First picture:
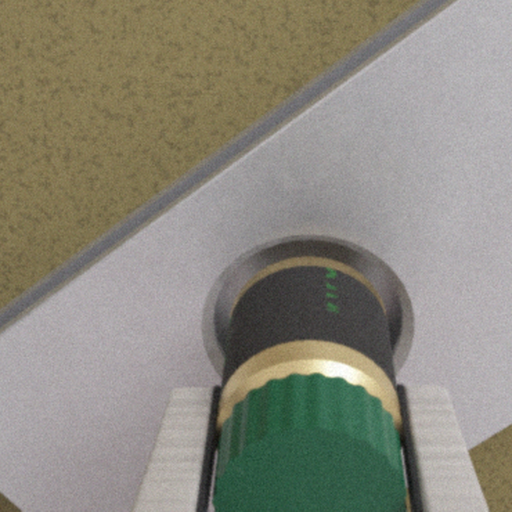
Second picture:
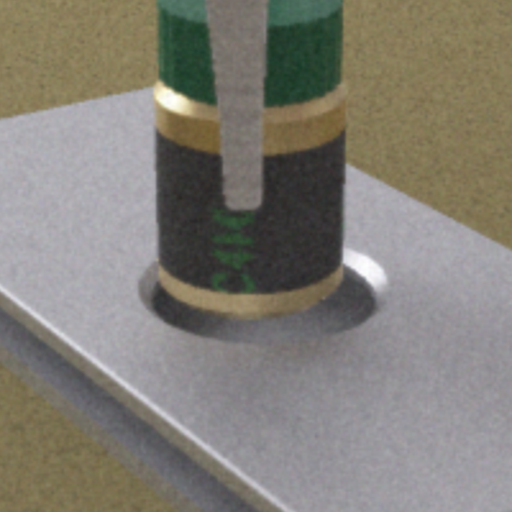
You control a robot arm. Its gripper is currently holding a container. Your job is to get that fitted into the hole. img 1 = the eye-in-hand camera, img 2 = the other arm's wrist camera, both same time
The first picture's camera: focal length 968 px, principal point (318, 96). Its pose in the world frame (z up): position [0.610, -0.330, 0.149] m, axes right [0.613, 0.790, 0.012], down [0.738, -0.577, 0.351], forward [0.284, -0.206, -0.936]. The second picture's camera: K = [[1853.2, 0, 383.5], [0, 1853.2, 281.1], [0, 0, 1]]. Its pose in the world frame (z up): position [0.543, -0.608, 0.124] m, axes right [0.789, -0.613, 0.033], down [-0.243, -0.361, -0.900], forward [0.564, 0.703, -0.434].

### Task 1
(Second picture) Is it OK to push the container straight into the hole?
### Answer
Yes. It's lined up and straight, so slide it straight in.
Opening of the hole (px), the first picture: (308, 328)
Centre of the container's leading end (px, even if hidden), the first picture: (308, 319)
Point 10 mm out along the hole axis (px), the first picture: (308, 361)
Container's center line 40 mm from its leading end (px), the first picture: (309, 475)
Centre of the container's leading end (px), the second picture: (250, 284)
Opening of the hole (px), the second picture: (264, 285)
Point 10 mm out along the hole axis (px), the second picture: (264, 227)
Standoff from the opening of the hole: 0.2 mm
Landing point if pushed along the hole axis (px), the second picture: (250, 285)
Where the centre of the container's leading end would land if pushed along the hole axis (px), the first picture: (308, 319)
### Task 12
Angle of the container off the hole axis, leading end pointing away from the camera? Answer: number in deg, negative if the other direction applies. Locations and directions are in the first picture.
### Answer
0
